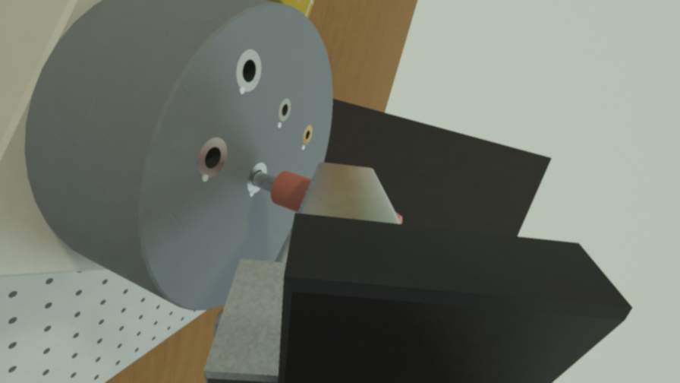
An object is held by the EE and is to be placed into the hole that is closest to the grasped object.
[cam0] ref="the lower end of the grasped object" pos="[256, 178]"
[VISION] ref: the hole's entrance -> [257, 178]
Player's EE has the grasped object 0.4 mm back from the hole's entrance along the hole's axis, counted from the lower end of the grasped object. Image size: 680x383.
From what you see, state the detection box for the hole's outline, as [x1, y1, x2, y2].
[252, 169, 262, 186]
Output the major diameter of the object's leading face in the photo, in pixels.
11
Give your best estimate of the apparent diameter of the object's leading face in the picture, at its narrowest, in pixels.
7
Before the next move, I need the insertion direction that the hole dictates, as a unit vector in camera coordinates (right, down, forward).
[-0.91, -0.32, 0.26]
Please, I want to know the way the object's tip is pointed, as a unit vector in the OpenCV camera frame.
[-0.88, -0.29, 0.38]
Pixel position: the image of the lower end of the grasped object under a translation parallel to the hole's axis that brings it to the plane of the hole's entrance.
[255, 178]
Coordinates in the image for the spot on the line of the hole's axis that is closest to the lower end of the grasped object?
[258, 178]
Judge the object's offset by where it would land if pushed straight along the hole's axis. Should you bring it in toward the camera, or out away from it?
Out away from it
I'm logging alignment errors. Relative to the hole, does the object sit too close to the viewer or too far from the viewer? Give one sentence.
It sits too close to the viewer.
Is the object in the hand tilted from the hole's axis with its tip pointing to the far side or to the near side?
Far side
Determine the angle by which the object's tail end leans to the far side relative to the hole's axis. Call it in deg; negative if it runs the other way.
-8
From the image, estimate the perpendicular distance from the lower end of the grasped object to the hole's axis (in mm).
1.2
